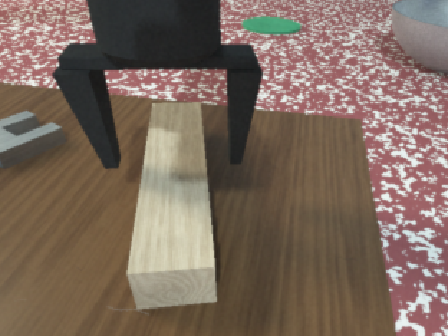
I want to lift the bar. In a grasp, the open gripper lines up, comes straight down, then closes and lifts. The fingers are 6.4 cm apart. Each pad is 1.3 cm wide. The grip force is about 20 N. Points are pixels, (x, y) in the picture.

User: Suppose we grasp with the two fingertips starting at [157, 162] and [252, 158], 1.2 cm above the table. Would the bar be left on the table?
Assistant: Yes.
